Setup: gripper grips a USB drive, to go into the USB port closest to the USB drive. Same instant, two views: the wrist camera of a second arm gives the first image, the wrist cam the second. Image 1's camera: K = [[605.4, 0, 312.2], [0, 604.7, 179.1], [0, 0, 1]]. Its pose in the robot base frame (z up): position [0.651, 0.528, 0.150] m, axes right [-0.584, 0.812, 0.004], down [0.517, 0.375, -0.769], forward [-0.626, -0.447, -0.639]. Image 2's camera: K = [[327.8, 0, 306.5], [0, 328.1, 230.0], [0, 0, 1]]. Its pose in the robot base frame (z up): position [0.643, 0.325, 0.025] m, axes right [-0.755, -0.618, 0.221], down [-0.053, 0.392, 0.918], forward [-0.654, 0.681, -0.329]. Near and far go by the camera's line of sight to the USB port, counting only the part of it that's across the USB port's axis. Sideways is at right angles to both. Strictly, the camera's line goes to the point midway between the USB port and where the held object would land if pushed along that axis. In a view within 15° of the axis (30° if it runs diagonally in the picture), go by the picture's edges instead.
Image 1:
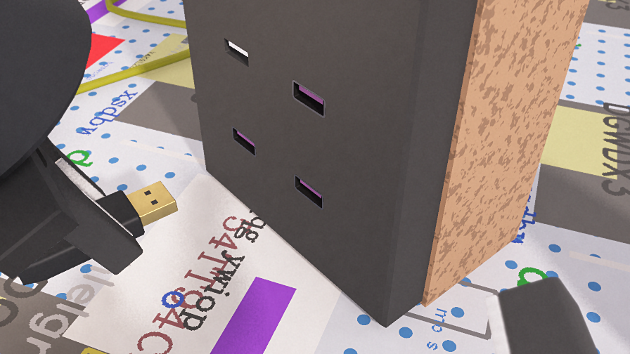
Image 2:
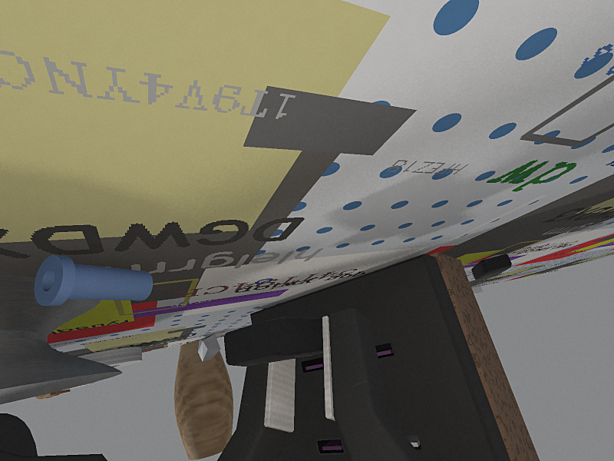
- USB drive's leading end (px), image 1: [169, 195]
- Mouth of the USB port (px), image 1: [243, 141]
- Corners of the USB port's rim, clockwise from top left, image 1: [232, 127], [254, 143], [255, 155], [233, 138]
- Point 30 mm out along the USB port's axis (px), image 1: [162, 178]
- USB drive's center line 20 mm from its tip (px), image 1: [108, 222]
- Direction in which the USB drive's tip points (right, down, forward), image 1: [0.83, -0.40, 0.40]
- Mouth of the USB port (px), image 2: [378, 351]
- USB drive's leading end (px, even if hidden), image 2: [340, 336]
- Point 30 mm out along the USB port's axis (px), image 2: [340, 365]
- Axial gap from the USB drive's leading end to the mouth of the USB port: 28.3 mm
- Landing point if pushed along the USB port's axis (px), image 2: [375, 328]
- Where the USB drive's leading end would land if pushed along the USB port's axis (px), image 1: [242, 160]
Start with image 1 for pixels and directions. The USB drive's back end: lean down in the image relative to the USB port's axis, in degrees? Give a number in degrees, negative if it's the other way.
-1.5
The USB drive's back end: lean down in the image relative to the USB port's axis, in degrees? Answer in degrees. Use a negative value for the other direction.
-1.5
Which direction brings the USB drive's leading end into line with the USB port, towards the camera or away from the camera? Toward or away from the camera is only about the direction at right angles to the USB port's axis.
Towards
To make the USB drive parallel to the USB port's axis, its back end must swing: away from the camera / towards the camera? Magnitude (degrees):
6.7° towards
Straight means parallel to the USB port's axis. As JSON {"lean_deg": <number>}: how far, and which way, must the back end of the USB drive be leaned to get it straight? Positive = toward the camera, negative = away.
{"lean_deg": 6.7}
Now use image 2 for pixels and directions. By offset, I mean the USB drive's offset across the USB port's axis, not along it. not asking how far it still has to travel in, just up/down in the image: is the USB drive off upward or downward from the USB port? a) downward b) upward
b
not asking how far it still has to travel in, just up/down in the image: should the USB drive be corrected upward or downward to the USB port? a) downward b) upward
a
